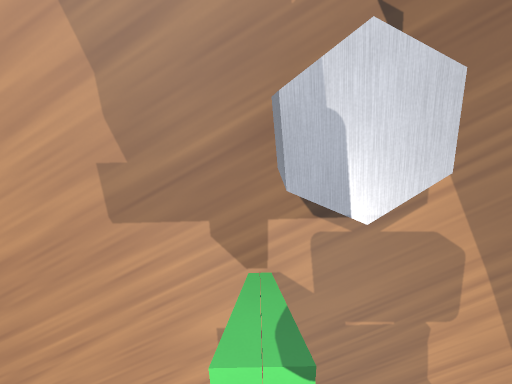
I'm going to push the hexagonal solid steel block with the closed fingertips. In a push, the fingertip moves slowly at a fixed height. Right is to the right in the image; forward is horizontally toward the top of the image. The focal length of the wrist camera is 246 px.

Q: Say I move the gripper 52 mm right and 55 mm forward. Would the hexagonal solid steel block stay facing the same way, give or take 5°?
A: No
